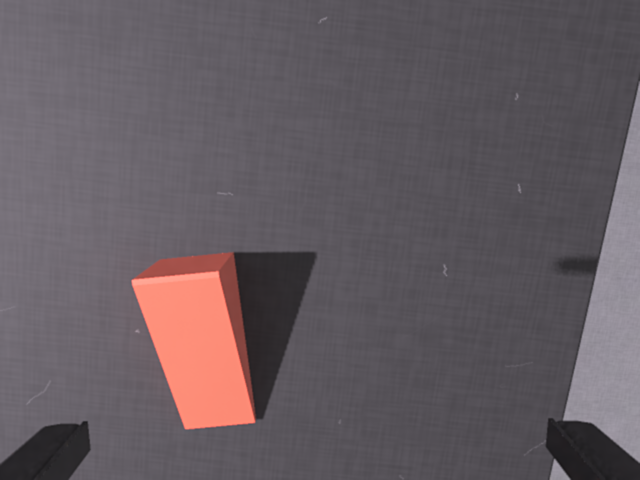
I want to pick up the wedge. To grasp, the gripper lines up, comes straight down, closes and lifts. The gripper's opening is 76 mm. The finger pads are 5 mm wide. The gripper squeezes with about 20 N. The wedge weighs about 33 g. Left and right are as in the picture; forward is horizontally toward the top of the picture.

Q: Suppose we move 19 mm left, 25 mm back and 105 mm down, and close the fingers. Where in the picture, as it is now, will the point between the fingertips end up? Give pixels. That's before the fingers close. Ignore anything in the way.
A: (269, 338)

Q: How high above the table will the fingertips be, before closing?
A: 14 mm

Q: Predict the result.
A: A finger hits the wedge on the way in.

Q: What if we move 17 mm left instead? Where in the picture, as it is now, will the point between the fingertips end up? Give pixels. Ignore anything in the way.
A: (217, 434)
